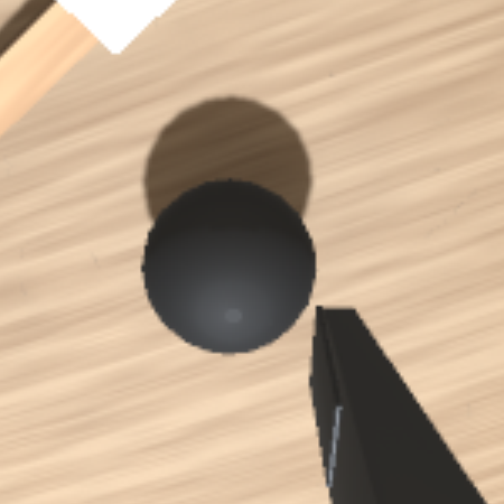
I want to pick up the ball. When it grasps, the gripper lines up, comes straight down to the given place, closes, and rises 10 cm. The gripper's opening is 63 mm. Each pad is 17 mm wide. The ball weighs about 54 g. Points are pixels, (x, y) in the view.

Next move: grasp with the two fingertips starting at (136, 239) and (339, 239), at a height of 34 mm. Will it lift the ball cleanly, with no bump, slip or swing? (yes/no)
yes
